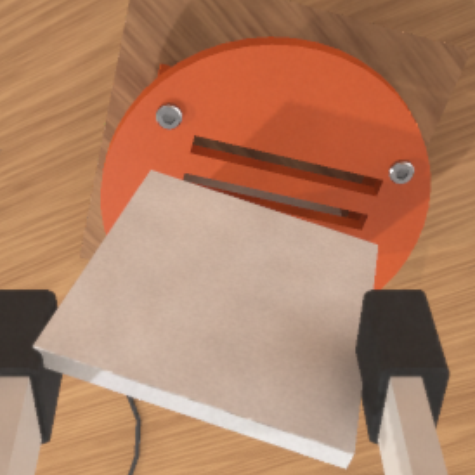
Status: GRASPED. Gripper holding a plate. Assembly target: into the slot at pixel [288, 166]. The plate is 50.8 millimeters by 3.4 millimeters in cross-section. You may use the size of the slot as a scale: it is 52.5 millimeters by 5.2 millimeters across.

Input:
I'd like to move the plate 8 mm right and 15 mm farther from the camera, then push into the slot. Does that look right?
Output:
No. Swing the plate's tail end 12 degrees right and 7 degrees farther from the camera, pivoting on its leading end. Then make that move, and slide it straight in.
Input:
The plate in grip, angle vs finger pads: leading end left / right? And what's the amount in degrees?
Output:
right, 12 degrees
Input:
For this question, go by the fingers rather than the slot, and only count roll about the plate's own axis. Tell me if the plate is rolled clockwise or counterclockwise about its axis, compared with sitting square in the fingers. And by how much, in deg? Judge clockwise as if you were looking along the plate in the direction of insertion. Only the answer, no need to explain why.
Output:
clockwise, 14 degrees
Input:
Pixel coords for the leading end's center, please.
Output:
(262, 213)
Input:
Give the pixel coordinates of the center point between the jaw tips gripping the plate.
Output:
(209, 326)
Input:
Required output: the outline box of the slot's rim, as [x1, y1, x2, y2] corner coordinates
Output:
[189, 135, 383, 196]
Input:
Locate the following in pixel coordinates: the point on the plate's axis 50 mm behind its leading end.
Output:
(213, 344)
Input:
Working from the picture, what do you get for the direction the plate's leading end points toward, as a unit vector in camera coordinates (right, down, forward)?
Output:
[0.21, -0.57, 0.79]
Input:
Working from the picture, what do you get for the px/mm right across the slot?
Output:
3.8
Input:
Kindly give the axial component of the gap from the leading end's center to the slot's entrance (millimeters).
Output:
47 mm
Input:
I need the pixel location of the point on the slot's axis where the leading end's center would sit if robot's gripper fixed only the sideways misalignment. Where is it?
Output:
(305, 266)
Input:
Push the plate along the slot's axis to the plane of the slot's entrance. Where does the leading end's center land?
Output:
(250, 118)
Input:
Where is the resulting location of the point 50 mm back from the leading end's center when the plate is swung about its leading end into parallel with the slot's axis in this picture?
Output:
(280, 367)
